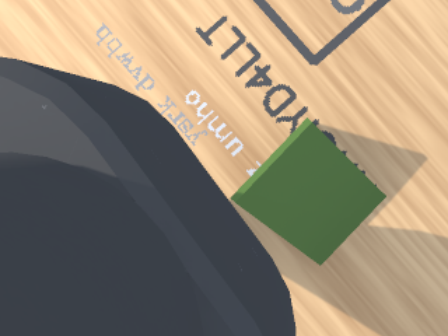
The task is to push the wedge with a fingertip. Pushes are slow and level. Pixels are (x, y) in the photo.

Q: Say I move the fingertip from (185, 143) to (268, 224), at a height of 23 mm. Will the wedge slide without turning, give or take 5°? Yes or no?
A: No
